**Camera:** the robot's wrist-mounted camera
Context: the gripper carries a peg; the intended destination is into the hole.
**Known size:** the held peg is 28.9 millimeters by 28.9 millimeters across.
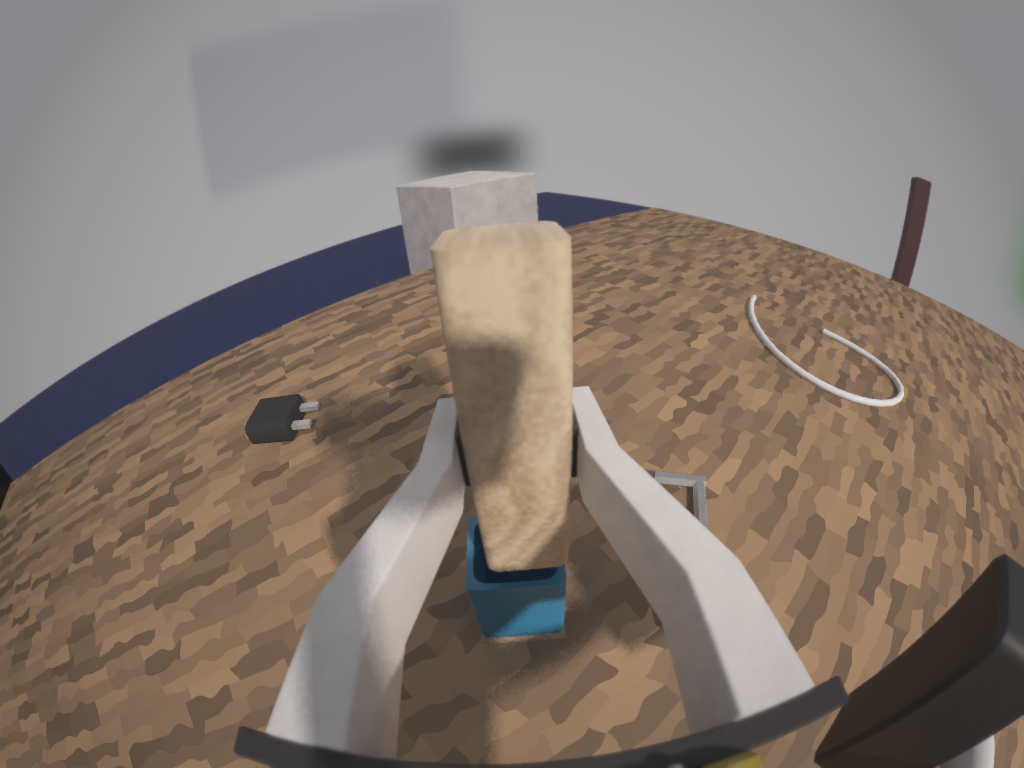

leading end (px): (525, 537)
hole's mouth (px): (514, 547)
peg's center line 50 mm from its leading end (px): (516, 433)
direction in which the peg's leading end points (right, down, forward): [0.07, 0.85, 0.52]
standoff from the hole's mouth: 8.4 mm
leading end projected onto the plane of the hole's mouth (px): (526, 550)
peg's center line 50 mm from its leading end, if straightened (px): (516, 433)
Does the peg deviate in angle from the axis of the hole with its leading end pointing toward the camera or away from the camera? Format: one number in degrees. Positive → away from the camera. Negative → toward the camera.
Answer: 0
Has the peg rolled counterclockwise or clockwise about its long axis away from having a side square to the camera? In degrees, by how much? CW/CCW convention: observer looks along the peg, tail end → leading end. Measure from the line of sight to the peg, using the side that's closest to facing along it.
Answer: 0 deg
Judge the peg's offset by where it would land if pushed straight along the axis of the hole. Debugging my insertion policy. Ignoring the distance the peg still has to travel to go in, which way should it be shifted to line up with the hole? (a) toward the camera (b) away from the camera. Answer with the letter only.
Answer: b
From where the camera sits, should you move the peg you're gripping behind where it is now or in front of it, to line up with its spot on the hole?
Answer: Behind
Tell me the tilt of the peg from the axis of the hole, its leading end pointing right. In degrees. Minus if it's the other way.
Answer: 0
